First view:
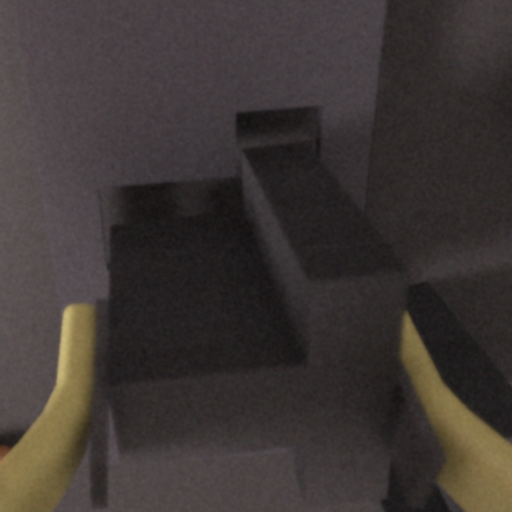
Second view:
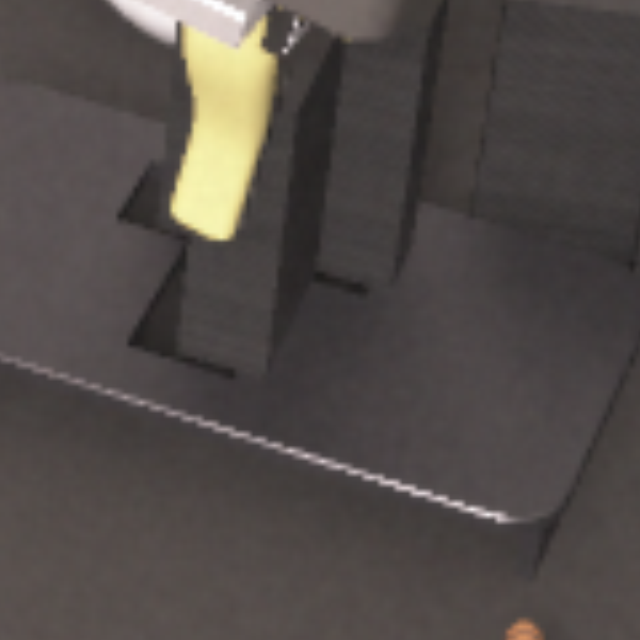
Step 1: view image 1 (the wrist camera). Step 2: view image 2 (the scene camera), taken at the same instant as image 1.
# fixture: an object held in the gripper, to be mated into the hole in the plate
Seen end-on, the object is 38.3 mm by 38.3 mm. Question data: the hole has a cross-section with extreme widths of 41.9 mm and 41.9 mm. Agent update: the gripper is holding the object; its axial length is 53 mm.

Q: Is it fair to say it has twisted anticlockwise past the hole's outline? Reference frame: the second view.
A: Yes

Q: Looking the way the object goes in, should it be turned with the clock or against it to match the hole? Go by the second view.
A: With it

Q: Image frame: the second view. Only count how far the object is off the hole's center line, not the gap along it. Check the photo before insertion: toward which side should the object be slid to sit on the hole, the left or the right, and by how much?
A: The left, 5 mm

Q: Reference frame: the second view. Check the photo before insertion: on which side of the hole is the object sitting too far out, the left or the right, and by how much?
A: The right, 5 mm

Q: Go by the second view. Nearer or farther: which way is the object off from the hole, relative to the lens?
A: Nearer
